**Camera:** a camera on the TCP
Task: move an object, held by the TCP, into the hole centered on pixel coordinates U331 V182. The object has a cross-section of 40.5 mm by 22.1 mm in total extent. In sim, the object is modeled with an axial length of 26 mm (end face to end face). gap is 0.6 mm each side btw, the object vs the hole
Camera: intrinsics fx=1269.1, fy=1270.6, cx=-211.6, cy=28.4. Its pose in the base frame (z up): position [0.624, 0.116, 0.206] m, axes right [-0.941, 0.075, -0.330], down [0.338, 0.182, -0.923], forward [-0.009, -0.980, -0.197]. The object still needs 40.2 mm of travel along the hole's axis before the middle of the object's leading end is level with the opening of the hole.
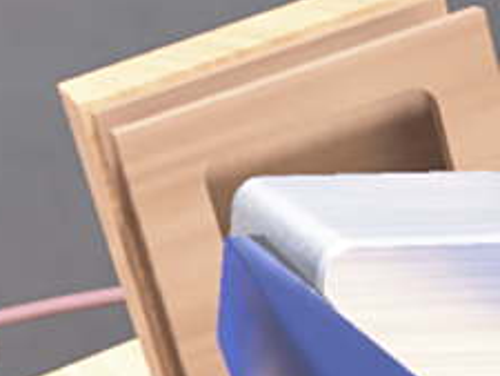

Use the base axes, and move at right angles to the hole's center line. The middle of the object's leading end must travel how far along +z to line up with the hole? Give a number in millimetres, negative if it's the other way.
-8.1
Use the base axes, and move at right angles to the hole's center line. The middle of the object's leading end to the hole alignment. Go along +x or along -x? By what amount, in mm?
11.6 mm -x
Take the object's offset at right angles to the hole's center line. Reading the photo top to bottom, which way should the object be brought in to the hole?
Toward the bottom
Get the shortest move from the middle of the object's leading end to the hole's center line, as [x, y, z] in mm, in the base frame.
[-11.6, 0.6, -8.1]
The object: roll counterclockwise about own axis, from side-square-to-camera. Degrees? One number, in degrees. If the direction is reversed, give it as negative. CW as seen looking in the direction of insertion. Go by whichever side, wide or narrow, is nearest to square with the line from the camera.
34
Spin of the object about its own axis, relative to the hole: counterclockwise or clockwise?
clockwise
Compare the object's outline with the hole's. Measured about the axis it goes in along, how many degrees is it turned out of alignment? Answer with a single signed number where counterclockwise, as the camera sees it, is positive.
-19 degrees
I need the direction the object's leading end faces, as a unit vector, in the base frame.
[0.00, -1.00, 0.00]
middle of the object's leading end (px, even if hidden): (367, 248)
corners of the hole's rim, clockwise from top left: (198, 160), (432, 81), (463, 203), (234, 280)
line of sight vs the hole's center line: 30°
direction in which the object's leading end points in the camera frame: [-0.07, -0.19, 0.98]
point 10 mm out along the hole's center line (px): (359, 201)
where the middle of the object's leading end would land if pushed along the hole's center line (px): (255, 161)
